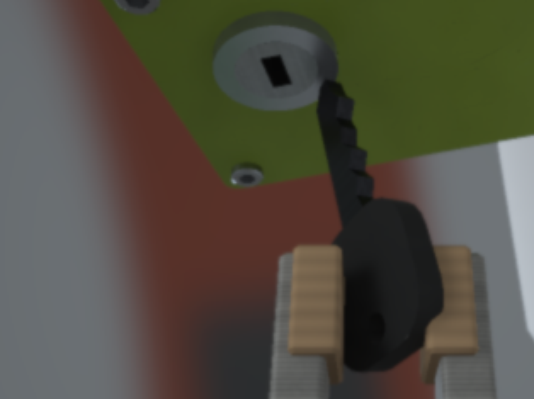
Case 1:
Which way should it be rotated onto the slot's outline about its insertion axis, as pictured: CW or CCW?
CCW
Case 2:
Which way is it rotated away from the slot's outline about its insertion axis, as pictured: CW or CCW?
CW
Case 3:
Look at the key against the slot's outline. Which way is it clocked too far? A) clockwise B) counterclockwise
A
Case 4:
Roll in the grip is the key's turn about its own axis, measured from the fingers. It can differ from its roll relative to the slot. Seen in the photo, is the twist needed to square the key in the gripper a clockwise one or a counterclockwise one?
It's a counterclockwise twist.
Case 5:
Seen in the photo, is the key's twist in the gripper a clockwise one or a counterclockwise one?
It's a clockwise twist.
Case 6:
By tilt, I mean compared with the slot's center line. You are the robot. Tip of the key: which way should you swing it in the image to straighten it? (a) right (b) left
a
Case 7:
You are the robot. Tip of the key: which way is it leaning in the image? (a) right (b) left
b
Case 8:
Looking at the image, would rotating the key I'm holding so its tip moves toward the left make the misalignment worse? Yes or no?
Yes
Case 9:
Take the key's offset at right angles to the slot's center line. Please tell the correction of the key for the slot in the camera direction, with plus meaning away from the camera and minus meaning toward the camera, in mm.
-3.4 mm
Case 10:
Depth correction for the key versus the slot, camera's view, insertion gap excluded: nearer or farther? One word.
nearer
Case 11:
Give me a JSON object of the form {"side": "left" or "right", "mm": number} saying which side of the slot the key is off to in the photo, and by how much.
{"side": "right", "mm": 8.0}
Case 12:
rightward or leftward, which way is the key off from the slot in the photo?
rightward
